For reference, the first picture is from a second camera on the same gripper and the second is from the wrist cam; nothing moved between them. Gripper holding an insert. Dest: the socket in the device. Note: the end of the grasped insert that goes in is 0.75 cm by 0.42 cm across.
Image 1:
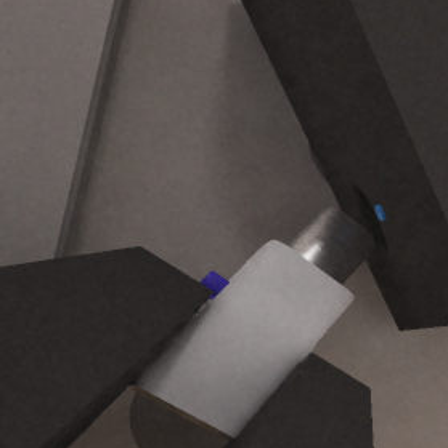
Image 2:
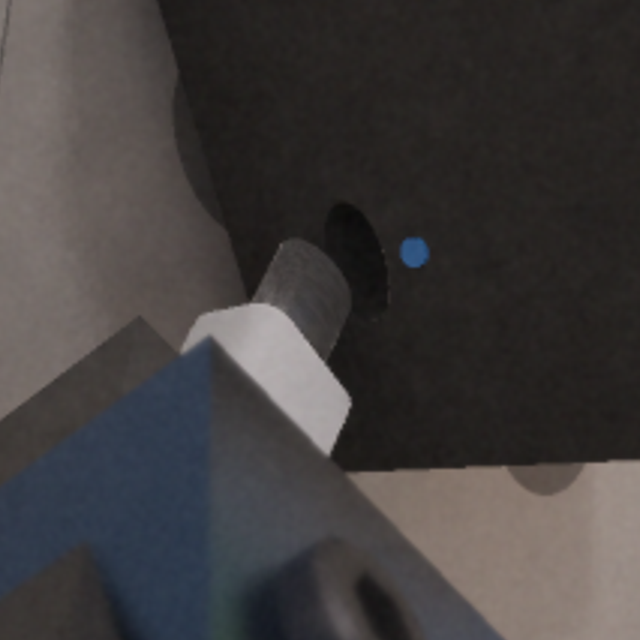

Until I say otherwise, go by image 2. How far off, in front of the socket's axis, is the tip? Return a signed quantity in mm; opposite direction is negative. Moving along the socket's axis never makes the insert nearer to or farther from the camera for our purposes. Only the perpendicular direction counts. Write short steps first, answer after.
Image 2: tip at [317, 275], socket at [352, 264]
Image 1: tip at [352, 225], socket at [370, 219]
Let g be the gap along the axis, d the offset away from image 2's camera, and s the offset downward in image 2
s ≈ -0.3 mm
In image 2 it looks 2.6 mm out along the axis: 0.68 g + 0.73 d = 2.6
In image 1 it looks 2.3 mm out along the axis: 0.97 g + 0.25 d - 0.06 s = 2.3
Solving: g = 1.9 mm, d = 1.8 mm
So: -1.8

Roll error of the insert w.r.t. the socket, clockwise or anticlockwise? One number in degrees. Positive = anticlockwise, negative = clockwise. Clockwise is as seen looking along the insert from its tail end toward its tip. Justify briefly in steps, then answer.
Across its tip, its midline runs from [289, 237] to [343, 312]
Matched to the socket, that would run from [287, 237] to [345, 311]
So it's rolled about 2° clockwise
So: -2

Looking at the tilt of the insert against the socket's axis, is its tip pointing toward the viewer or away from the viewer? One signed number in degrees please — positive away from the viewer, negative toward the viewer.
+2

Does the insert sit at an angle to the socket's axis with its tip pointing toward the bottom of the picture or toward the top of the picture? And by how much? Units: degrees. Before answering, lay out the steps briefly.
Tip at [317, 275]
10 mm back along its center line: [265, 382]
If it were straight, that would be at [218, 318]
The difference has a component of 77.2 px toward the bottom of the picture
At about 15.21 px/mm, that's 77.2 / 15.21 = 5.1 mm
Its tail end leans asin(5.1 / 10) = 31° that way, so its tip points toward the top of the picture
So: up, 31 degrees

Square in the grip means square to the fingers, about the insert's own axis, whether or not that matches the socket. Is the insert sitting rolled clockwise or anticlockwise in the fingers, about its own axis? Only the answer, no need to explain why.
clockwise
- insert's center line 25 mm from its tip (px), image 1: [213, 378]
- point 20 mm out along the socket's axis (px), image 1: [191, 267]
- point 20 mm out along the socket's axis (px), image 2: [146, 355]
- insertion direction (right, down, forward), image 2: [0.69, -0.41, 0.60]
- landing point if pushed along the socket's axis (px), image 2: [334, 268]
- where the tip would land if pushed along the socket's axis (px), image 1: [367, 221]

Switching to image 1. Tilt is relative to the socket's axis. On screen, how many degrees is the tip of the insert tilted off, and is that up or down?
29°, up
